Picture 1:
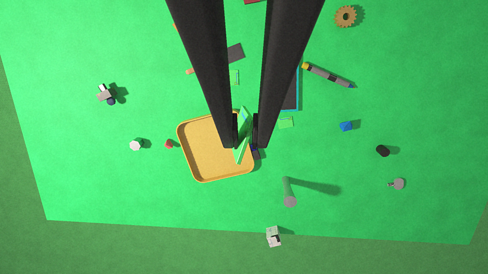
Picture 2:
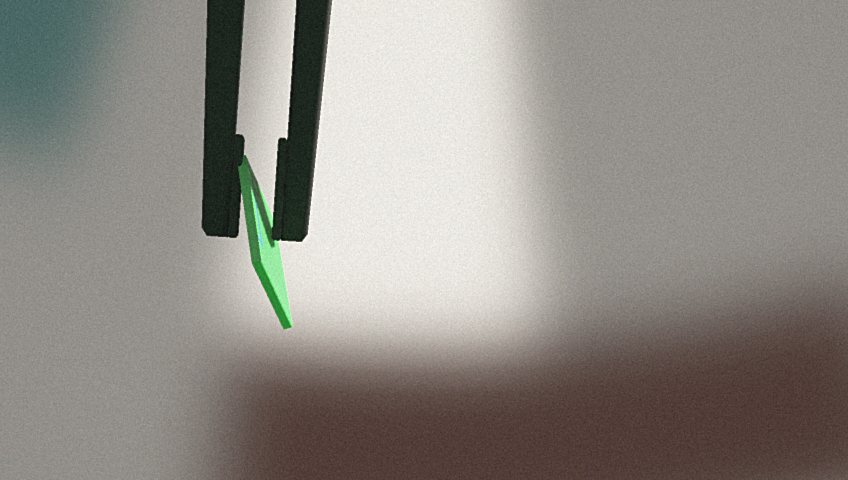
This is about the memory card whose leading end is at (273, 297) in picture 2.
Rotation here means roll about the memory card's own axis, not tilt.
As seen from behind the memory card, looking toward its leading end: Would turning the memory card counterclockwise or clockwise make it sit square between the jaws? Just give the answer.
counterclockwise

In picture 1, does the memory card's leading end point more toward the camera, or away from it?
away

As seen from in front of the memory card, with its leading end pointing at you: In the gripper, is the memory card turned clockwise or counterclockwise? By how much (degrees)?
counterclockwise, 18.8 deg
